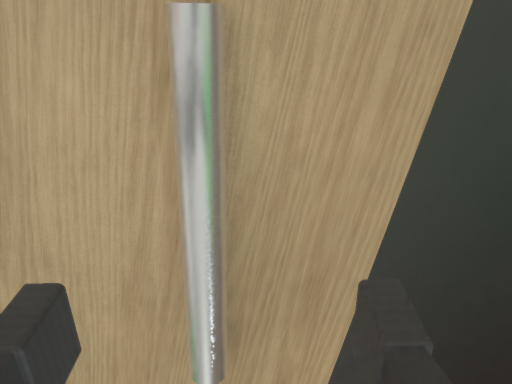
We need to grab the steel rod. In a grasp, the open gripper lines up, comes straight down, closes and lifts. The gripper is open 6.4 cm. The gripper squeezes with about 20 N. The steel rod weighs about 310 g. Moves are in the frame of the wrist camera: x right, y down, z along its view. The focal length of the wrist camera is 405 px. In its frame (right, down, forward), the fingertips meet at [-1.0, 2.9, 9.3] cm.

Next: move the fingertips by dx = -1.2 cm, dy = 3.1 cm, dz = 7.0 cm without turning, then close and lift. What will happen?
The fingers miss it, and close on air.
